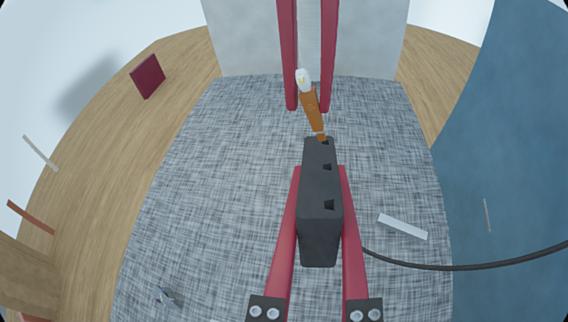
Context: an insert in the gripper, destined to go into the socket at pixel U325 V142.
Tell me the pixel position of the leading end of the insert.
(322, 139)

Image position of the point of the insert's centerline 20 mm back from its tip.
(313, 111)

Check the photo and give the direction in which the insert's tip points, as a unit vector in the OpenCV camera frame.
[0.33, 0.82, 0.46]

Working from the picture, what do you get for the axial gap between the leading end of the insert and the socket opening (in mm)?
18.9 mm

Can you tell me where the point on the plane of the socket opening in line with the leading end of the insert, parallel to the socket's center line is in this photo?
(322, 163)

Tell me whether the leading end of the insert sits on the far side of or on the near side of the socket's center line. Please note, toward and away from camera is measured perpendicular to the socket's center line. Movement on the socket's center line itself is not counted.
Near side

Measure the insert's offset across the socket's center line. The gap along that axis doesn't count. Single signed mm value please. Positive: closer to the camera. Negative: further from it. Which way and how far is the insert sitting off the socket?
32.2

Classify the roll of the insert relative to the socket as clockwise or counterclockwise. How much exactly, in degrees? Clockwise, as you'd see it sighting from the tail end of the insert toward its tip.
Unclear from this view: somewhere between 32° clockwise and 6° counterclockwise. I'd look again from closer, or from another side.

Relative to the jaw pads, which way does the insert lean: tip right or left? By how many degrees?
Right, 18°

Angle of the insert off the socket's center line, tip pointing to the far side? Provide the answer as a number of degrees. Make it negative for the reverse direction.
0

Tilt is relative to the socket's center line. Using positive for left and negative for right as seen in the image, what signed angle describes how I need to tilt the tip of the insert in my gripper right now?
14°

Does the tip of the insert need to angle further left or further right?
Further left
